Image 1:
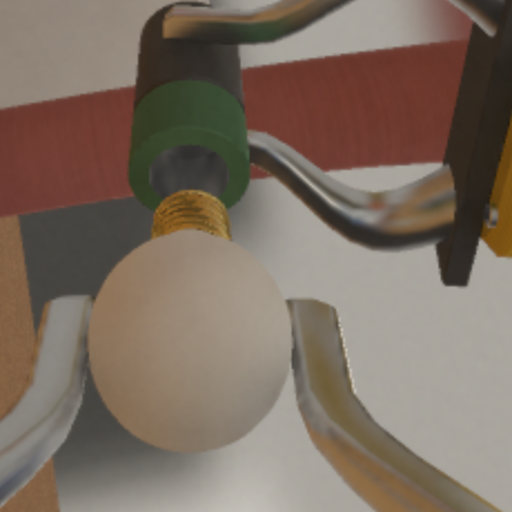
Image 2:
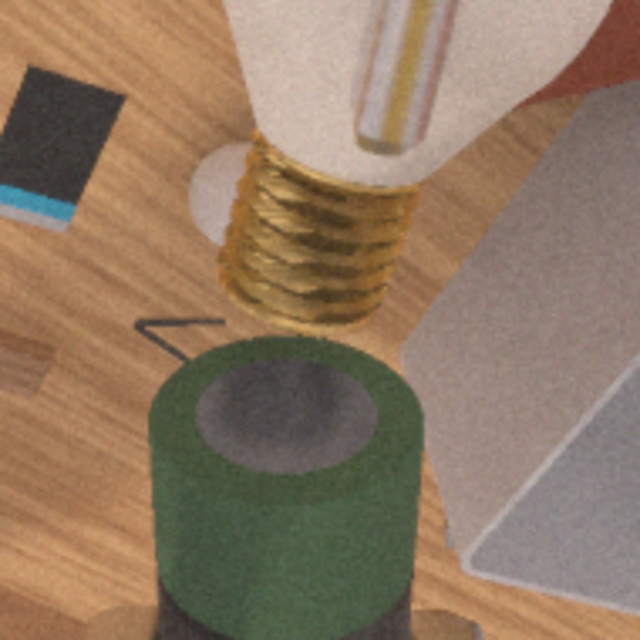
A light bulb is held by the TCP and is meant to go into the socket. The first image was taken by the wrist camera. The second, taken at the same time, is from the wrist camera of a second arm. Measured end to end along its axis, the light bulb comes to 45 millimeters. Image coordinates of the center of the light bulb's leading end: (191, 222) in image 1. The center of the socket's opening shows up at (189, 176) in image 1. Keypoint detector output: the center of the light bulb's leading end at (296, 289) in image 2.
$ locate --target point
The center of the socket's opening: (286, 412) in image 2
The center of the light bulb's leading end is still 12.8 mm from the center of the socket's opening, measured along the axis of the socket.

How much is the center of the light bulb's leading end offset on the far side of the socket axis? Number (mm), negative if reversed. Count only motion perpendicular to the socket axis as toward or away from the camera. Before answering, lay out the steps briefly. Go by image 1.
Image 1: leading end at (191, 222), socket at (189, 176)
Image 2: leading end at (296, 289), socket at (286, 412)
Let g be the gap along the axis, d the offset away from image 1's camera, and s the offset to the right in image 1
s ≈ 0.4 mm
In image 1 it looks 8.0 mm out along the axis: 0.67 g + 0.74 d = 8.0
In image 2 it looks 0.7 mm across the axis (right is positive): -1.0 d + 0.01 s = 0.7
Solving: g = 12.7 mm, d = -0.7 mm
Answer: -0.7

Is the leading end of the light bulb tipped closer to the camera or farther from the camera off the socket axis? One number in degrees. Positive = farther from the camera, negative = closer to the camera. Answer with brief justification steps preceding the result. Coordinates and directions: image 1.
If it were straight, the light bulb would be seen about 45° from end-on
It's seen about 30° from end-on
Its tail end leans 45 - 30 = 15° closer to the camera, so its leading end points farther from the camera
Answer: 15

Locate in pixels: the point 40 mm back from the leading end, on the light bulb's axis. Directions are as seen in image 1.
(189, 381)

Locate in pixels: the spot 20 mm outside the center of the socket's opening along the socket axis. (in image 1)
(189, 256)

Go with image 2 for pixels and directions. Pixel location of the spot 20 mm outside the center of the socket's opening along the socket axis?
(288, 209)

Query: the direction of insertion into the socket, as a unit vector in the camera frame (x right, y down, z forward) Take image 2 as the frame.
[0.00, 0.88, 0.47]

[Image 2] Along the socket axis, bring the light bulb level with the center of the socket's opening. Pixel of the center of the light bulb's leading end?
(294, 415)

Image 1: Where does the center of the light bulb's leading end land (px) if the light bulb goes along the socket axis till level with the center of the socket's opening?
(191, 173)
